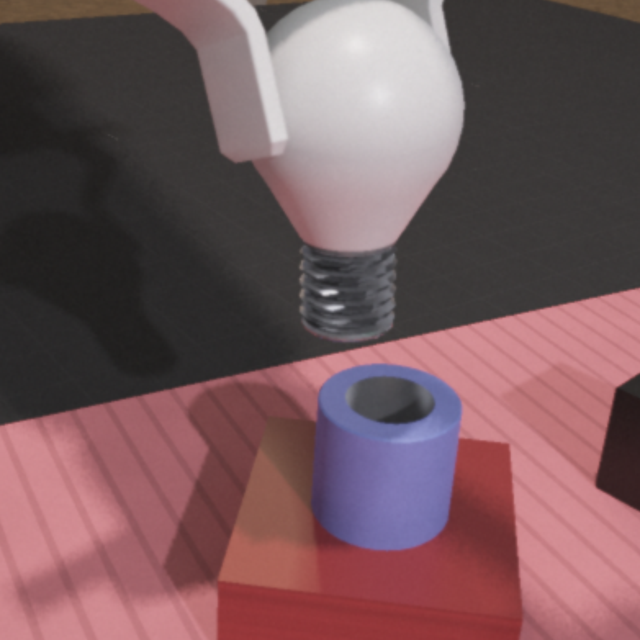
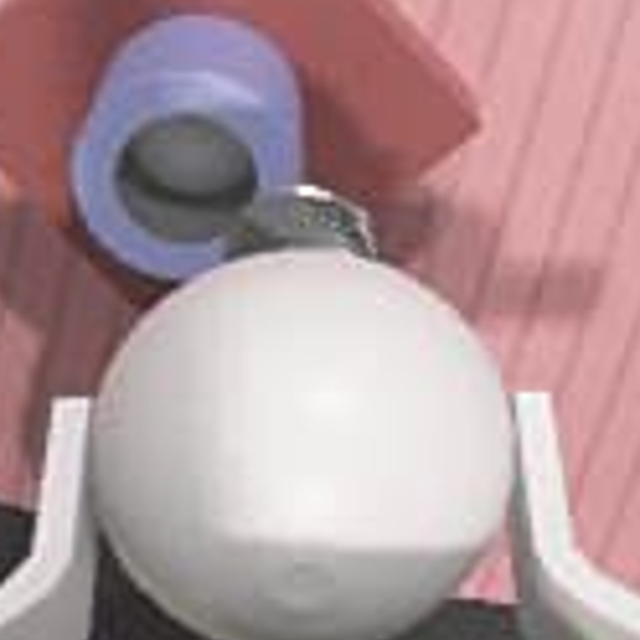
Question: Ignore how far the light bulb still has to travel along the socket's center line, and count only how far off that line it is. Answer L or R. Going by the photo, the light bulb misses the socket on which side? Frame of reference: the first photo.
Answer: L

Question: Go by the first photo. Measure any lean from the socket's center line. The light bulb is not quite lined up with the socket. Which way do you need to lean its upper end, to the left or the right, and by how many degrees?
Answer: To the right, 3°

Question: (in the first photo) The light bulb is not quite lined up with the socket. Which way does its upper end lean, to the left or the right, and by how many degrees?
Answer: To the left, 3°

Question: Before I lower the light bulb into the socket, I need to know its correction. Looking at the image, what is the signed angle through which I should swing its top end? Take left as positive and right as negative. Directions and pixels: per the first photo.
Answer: -3°

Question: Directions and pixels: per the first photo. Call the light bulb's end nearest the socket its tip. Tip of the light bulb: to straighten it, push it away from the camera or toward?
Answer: Away

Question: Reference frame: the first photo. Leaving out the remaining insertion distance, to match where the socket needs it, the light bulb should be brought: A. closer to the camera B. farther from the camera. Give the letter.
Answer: B

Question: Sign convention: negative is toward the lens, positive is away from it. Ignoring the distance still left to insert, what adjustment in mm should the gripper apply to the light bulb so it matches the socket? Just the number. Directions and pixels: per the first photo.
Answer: 10.4
